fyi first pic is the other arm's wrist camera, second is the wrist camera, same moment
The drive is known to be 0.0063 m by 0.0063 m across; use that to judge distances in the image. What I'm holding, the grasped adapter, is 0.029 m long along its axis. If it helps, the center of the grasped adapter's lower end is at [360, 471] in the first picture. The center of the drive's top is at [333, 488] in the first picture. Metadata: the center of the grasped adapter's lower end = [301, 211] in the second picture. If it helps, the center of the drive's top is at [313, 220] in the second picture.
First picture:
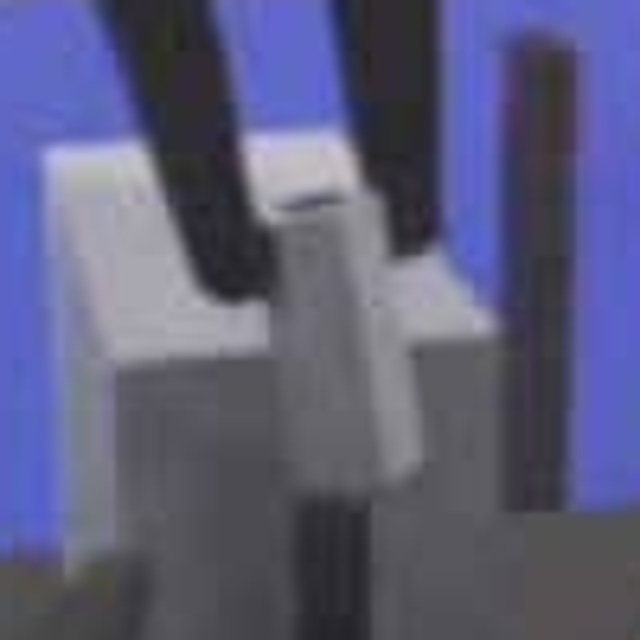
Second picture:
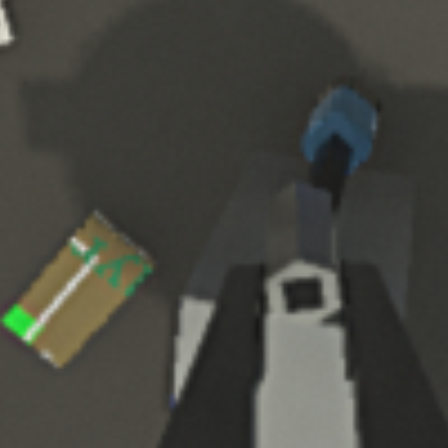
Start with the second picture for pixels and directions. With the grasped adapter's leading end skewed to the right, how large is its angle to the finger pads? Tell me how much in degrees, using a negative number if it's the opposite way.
0
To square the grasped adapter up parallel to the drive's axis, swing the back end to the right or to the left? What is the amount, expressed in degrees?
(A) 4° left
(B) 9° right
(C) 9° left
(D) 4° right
C
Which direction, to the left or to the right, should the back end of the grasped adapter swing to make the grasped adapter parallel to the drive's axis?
Left
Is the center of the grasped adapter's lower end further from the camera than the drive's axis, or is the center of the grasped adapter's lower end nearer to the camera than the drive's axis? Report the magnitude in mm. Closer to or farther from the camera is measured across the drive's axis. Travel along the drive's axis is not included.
Nearer, 2.2 mm
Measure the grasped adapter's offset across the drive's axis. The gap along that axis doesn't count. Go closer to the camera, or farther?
Farther.
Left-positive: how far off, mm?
2.7 mm
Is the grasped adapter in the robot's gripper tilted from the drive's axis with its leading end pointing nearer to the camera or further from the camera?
Nearer
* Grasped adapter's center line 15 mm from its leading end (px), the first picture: [335, 334]
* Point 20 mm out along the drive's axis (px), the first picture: [331, 307]
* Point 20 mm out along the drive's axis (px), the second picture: [300, 264]
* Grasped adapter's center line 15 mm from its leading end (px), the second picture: [302, 252]
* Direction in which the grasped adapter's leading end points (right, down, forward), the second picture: [-0.02, -0.53, 0.85]
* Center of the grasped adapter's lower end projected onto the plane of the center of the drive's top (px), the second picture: [303, 205]
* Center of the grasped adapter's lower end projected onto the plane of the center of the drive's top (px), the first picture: [360, 496]
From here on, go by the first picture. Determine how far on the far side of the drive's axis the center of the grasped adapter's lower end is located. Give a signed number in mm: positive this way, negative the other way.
-2.1
